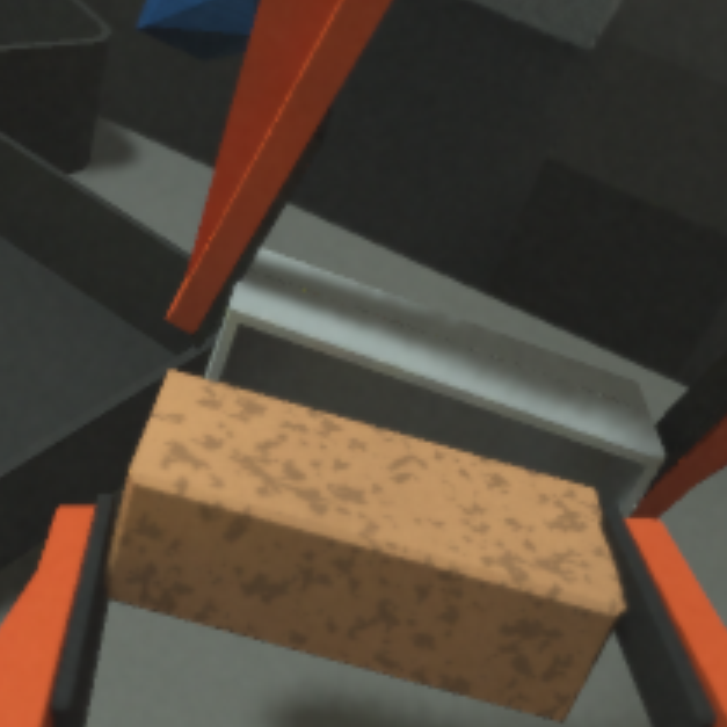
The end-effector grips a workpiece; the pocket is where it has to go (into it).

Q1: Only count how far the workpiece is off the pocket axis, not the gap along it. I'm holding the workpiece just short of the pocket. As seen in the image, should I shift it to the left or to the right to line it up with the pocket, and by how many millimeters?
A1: To the right, 6.9 mm

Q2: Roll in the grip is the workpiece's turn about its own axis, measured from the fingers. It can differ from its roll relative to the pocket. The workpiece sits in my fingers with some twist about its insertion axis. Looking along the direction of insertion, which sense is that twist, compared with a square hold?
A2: Clockwise

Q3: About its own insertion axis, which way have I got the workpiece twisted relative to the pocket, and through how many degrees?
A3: Counterclockwise, through 4 degrees.

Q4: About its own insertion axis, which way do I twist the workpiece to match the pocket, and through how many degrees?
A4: Clockwise, through 4 degrees.

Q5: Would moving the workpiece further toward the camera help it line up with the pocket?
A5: No

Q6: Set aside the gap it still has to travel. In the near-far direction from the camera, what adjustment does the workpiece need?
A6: Move it farther from the camera.

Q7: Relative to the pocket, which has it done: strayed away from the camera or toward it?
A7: toward
